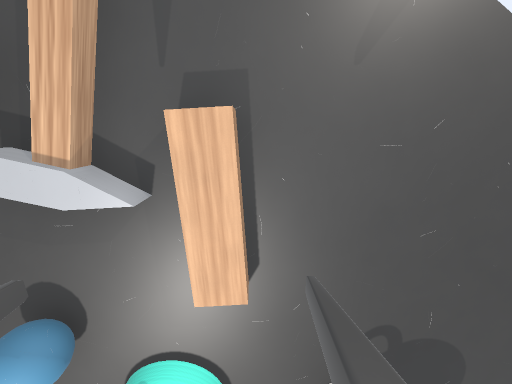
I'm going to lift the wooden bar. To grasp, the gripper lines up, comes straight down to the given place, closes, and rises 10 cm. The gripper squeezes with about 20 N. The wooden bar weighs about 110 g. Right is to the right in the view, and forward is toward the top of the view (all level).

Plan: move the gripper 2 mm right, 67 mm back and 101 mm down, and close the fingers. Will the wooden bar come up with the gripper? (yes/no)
yes

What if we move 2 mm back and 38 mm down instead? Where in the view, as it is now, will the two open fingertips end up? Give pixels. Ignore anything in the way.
[93, 244] and [290, 241]
